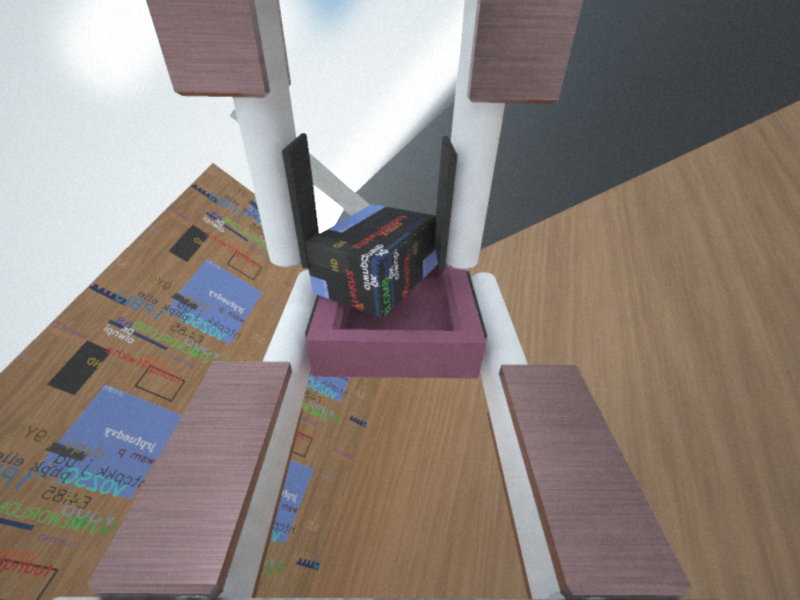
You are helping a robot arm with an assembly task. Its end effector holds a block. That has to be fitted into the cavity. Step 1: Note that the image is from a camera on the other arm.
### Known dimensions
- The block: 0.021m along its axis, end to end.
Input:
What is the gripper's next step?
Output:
Tilt the block's rear end 4° right, pivoting on its leading end. Turn it 31° counterclockwise, as seen from its rear end. Move the block 6.9 mm right. Then guide it straight in.
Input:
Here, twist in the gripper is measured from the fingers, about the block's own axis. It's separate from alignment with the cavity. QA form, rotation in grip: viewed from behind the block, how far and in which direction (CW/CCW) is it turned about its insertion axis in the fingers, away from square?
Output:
31° CW
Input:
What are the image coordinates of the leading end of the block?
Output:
x=378, y=279
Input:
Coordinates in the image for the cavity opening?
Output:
x=397, y=285
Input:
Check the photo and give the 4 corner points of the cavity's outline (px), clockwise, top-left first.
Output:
x=354, y=254, x=441, y=255, x=454, y=326, x=339, y=325
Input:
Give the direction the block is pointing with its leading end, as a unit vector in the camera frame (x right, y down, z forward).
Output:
[0.04, 0.83, 0.56]
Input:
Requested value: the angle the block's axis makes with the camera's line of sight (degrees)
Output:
58°
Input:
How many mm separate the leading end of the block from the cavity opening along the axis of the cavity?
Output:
1.3 mm
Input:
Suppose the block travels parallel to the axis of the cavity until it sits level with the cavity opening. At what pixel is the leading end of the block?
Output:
x=379, y=282
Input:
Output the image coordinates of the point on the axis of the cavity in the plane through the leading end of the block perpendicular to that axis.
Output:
x=397, y=282
